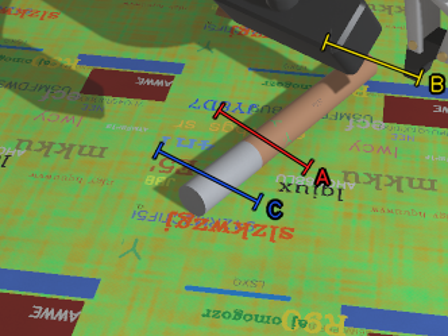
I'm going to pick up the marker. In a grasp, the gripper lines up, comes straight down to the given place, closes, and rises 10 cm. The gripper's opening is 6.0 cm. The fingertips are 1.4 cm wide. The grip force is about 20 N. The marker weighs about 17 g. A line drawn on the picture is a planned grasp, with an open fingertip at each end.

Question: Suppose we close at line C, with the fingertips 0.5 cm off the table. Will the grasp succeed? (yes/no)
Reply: yes
